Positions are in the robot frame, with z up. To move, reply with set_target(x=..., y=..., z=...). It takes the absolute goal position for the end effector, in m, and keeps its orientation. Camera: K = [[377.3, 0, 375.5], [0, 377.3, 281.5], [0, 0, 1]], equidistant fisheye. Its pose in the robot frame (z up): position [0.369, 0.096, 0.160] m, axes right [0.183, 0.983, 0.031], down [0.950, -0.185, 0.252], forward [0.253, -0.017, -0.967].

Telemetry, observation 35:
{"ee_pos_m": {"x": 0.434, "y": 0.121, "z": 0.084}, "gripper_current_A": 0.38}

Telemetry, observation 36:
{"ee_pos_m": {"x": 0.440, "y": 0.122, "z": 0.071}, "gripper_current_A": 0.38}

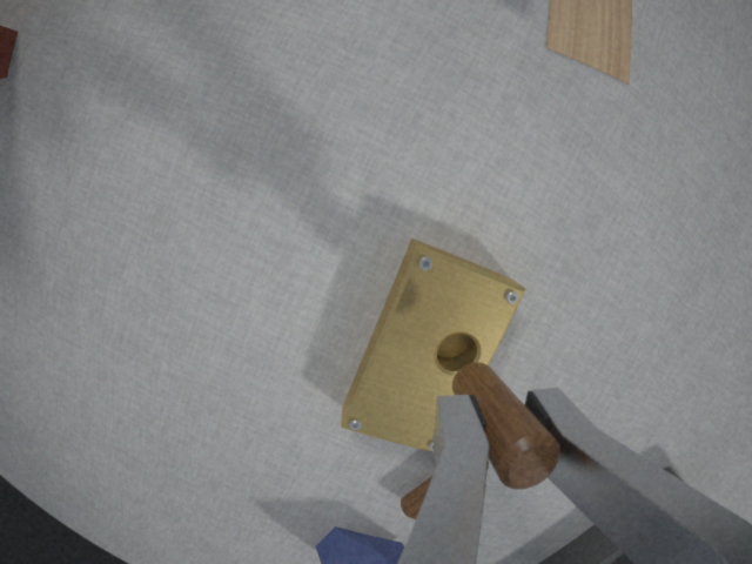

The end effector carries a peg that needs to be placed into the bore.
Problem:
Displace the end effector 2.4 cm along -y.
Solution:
set_target(x=0.440, y=0.098, z=0.071)
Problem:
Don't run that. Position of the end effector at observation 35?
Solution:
{"x": 0.434, "y": 0.121, "z": 0.084}
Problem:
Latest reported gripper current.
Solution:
0.38 A
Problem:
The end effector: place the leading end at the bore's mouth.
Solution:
set_target(x=0.440, y=0.122, z=0.047)
